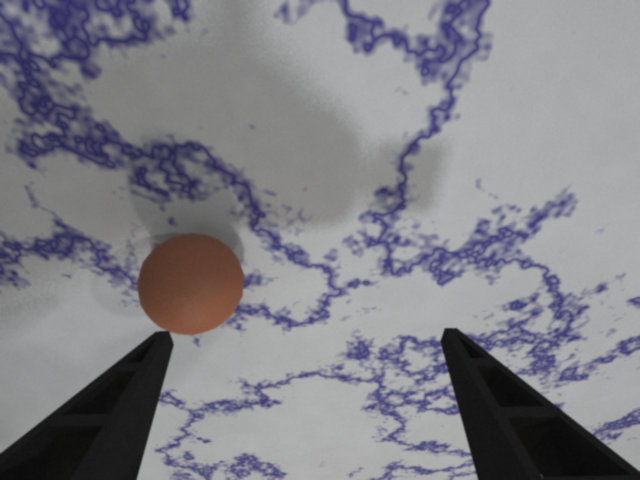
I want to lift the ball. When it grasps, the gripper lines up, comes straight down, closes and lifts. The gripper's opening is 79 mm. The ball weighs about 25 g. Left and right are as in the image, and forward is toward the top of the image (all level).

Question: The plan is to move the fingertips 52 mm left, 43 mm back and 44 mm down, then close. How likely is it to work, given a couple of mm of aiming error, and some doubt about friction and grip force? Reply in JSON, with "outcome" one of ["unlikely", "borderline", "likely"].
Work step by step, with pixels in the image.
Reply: Open fingertips: (111, 322) and (283, 321)
Their height above the table: 23 mm
Way in: clear.
The fingers overlap it by 7 mm from their tips.
They only catch its edge, so the first finger pushes it aside.
Answer: {"outcome": "unlikely"}
